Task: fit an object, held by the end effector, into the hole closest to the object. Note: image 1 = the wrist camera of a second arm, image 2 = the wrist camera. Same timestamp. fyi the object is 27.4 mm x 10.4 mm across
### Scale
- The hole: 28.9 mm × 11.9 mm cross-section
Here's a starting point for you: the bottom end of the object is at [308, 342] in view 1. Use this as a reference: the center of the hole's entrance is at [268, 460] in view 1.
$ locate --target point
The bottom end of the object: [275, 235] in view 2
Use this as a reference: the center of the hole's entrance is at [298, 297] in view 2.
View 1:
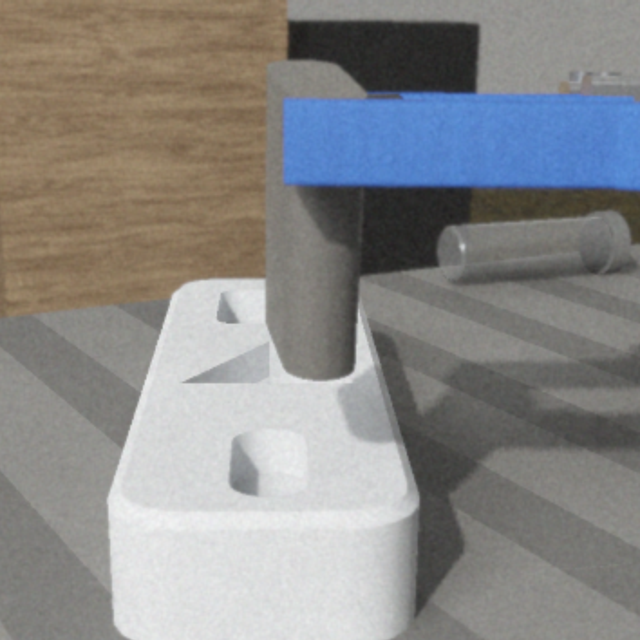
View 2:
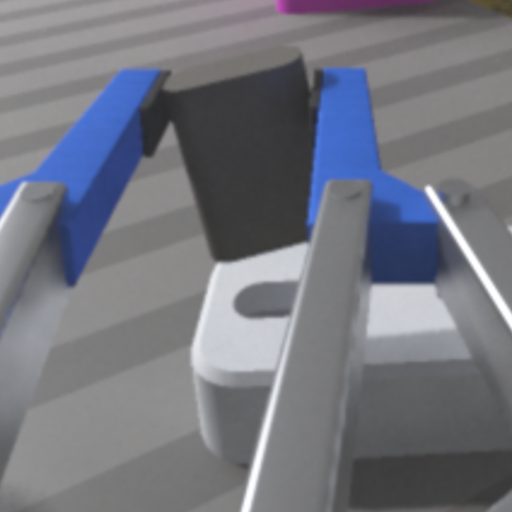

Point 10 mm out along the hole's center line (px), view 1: [268, 399]
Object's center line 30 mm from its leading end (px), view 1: [313, 140]
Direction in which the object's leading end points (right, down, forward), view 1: [-0.04, 0.89, 0.45]
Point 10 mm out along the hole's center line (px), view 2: [294, 258]
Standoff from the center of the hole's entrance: 19.8 mm
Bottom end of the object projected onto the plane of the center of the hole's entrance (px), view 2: [284, 317]
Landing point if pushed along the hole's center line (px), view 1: [307, 466]
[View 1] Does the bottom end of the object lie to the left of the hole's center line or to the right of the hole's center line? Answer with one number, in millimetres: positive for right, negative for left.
5.9
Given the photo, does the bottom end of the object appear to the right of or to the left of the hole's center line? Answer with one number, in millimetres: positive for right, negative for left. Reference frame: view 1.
5.9
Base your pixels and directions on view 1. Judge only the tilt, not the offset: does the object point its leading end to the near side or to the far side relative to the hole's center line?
Far side
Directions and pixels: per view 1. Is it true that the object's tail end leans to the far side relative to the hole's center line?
No
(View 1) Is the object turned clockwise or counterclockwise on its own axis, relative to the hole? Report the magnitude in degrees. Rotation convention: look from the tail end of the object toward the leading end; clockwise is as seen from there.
Counterclockwise, 9 degrees
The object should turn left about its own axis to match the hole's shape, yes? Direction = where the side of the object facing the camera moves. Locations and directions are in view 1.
Yes
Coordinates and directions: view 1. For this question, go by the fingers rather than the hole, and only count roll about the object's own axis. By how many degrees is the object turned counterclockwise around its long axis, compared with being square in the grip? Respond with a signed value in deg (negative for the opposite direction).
9
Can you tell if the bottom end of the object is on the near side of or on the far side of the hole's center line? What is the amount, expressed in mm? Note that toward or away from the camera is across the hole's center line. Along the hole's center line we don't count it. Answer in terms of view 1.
Near side, 2.6 mm
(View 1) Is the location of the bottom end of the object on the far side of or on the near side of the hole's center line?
Near side
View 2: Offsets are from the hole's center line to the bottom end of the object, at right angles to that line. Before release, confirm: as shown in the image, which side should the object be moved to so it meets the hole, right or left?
Right
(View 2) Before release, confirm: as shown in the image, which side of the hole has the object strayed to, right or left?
Left
